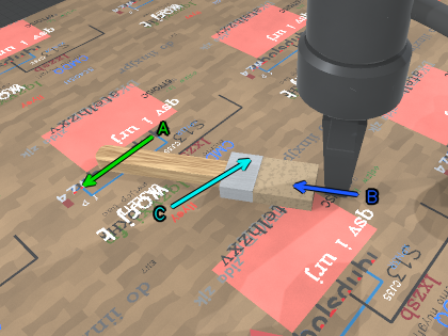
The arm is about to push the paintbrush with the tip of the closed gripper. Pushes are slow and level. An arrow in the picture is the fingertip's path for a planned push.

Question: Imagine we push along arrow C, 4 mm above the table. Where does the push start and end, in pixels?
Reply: From (172, 206) to (248, 160)

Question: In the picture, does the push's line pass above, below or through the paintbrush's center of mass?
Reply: Through it

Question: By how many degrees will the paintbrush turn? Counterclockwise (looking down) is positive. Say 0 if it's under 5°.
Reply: 0
